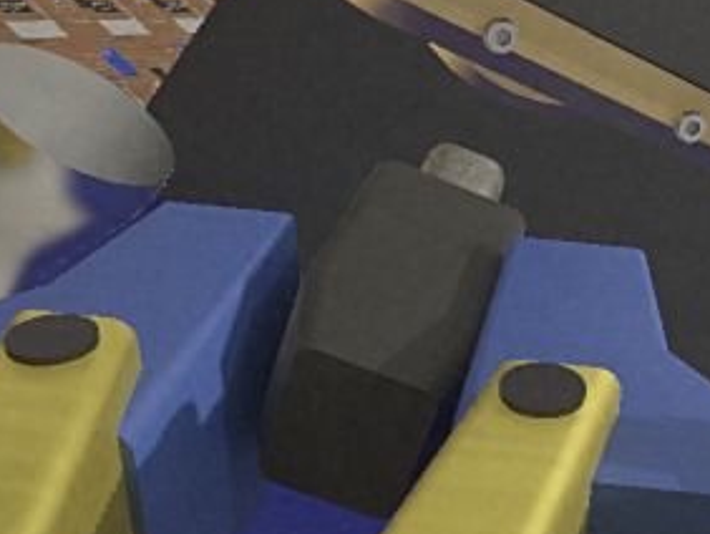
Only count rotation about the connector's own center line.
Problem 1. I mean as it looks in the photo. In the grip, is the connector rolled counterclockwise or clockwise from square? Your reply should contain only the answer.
clockwise
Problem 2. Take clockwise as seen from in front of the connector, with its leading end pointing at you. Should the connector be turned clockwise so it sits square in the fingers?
yes
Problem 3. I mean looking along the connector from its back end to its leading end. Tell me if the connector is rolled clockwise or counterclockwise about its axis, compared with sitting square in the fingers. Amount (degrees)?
clockwise, 18°
